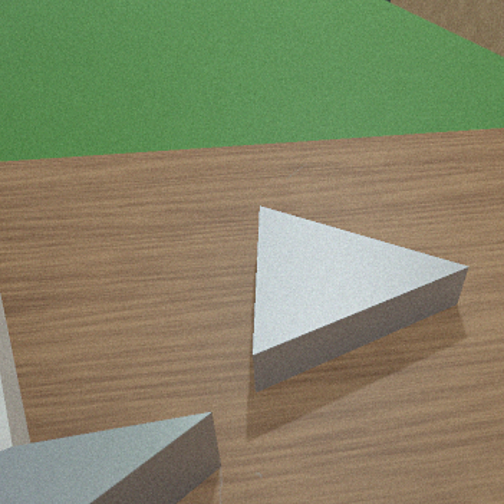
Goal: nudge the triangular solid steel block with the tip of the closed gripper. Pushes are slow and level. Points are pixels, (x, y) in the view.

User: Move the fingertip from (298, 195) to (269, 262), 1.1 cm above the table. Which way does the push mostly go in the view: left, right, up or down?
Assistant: down

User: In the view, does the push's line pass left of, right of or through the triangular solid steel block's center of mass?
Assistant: Left of it

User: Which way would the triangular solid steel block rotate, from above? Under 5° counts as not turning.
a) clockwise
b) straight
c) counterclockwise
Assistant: c
